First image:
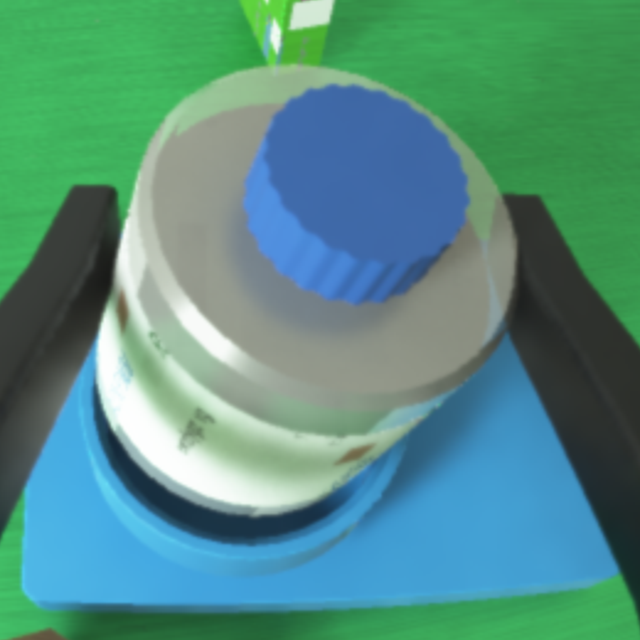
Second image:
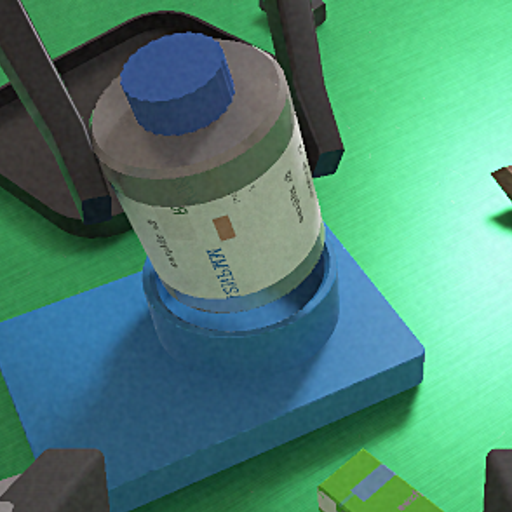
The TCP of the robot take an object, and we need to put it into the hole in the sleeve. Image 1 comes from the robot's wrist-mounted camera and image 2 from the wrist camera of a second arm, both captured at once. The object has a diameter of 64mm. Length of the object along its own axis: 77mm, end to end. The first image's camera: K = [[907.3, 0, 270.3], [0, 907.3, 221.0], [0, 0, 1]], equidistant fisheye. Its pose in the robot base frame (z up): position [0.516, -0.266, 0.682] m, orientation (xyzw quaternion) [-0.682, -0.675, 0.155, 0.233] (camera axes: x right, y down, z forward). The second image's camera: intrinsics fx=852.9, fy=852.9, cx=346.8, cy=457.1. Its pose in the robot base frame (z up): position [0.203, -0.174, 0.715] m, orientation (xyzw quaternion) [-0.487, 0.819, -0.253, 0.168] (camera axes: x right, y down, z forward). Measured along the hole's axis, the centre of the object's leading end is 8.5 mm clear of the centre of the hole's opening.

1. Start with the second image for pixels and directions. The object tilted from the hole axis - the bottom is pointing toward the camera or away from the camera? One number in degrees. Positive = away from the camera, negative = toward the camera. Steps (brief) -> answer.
Bottom at (241, 249)
50 mm back along its center line: (199, 140)
If it were straight, that would be at (221, 130)
The difference has a component of 5.0 px toward the camera
At about 1.82 px/mm, that's 5.0 / 1.82 = 2.7 mm
Its rear end leans asin(2.7 / 50) = 3° that way, so its bottom points away from the camera
Answer: 3

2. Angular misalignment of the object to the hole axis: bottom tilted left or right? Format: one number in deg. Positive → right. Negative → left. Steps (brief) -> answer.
Bottom at (241, 249)
50 mm back along its center line: (199, 140)
If it were straight, that would be at (221, 130)
The difference has a component of 23.4 px left
At about 3.1 px/mm, that's 23.4 / 3.1 = 7.5 mm
Its rear end leans asin(7.5 / 50) = 9° that way, so its bottom points right
Answer: 9

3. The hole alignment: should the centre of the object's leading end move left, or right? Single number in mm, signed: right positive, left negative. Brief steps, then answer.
Bottom at (241, 249), hole at (239, 265)
Gap along the axis ≈ 8.5 mm
Pushed straight in, it lands at (244, 266)
Its miss has a component of 4.5 px right
Scale that way ≈ 2.63 px/mm
Offset = 4.5 / 2.63 = 1.7 mm
Answer: -1.7
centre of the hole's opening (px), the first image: (247, 394)
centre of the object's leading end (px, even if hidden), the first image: (244, 373)
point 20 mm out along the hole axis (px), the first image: (255, 359)
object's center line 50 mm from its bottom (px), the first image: (314, 259)
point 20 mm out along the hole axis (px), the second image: (232, 223)
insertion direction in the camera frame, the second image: [0.03, 0.58, 0.82]
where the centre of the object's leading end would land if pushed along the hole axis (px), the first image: (241, 387)

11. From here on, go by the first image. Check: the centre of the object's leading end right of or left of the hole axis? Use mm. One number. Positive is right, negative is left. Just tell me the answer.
-1.6

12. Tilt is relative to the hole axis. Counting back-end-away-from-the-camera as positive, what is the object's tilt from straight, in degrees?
2 degrees

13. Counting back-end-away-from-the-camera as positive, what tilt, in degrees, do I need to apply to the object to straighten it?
-2 degrees
